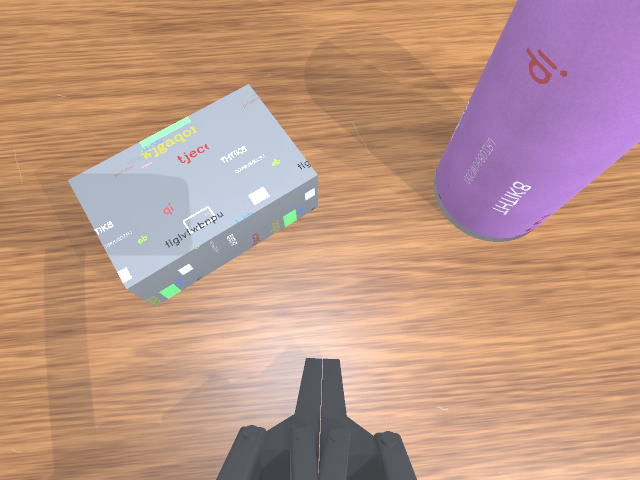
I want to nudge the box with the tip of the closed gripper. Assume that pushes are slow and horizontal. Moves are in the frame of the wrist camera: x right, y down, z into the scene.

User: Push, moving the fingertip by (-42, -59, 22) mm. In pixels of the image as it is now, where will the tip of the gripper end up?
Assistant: (222, 226)

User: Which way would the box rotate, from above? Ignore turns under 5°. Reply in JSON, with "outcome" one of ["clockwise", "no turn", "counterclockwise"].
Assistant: {"outcome": "no turn"}
